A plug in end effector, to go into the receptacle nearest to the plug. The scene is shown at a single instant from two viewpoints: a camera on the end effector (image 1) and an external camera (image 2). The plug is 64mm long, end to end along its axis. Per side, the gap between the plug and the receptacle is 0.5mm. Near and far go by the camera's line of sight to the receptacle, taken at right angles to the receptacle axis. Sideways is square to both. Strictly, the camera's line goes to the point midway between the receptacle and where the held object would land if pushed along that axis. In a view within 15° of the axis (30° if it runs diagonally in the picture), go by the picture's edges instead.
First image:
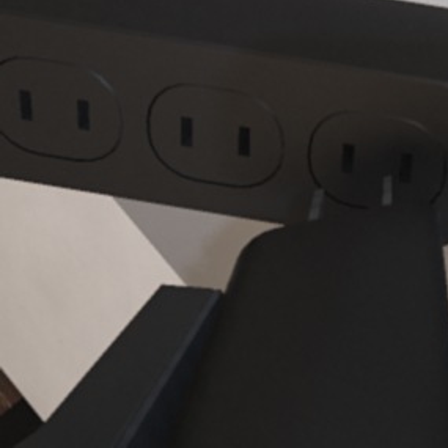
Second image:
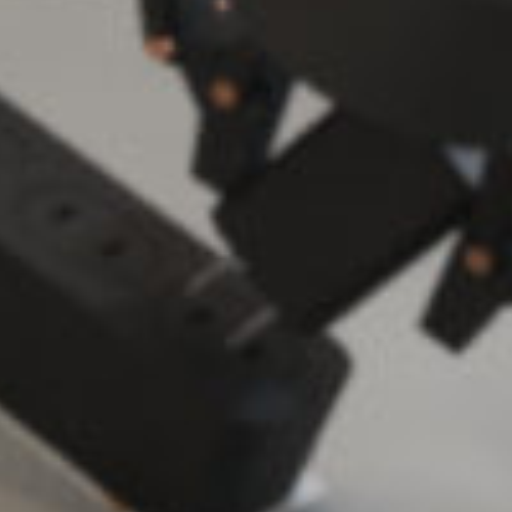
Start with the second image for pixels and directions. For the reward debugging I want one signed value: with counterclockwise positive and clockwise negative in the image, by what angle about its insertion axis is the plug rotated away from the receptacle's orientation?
4°
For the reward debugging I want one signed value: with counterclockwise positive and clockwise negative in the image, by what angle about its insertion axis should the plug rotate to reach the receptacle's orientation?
-4°
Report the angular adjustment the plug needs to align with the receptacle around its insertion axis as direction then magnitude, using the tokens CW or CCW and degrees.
CW 4
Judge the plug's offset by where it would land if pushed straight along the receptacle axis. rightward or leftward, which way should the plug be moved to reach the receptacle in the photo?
rightward
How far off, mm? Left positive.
4 mm
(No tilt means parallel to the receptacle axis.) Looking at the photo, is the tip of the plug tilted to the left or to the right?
To the left.
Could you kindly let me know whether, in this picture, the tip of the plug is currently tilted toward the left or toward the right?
The tip is tilted toward the left.
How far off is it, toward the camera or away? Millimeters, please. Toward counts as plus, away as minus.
+3 mm
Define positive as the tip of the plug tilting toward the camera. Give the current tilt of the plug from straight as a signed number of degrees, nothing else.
-2
